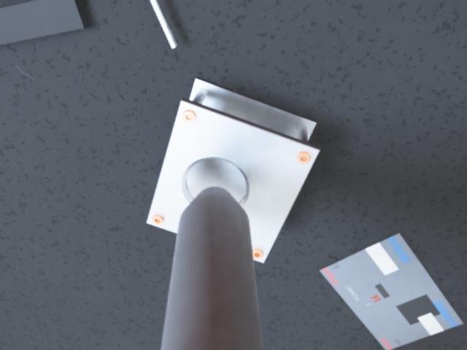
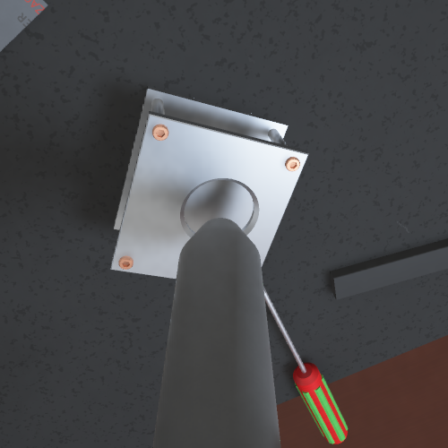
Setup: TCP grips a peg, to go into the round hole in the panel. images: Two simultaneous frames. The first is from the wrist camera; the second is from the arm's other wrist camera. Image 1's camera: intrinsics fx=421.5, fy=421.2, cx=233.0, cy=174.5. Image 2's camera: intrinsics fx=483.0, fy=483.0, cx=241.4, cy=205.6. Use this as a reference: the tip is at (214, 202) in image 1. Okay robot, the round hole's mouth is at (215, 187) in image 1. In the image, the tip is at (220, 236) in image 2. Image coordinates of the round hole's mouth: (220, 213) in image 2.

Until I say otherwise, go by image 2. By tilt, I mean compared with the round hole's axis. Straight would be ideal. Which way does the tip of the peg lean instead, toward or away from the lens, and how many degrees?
Away from the lens, 2°
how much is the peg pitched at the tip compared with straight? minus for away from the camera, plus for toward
-2°
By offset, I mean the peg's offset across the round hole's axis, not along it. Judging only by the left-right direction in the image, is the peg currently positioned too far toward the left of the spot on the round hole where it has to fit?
Yes
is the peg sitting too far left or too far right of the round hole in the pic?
too far left
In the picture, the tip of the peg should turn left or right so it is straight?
left
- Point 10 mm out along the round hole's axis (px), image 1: (211, 198)
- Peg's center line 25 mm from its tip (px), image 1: (214, 237)
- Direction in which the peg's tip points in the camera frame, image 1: [-0.03, -0.49, 0.87]
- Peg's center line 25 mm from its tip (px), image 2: (219, 276)
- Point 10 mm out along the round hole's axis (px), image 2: (223, 226)
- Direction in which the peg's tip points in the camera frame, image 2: [-0.03, -0.49, 0.87]
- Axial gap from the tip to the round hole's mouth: 15.0 mm
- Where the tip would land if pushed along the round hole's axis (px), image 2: (215, 216)
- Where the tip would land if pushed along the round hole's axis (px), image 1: (219, 185)
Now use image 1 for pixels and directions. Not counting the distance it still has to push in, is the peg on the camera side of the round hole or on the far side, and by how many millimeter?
On the camera side, 1.7 mm.
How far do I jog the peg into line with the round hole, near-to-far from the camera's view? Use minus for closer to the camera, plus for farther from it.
+1.7 mm
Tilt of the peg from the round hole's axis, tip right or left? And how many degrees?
9 degrees left
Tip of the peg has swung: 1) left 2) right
1
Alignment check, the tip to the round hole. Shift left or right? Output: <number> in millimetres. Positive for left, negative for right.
+1.8
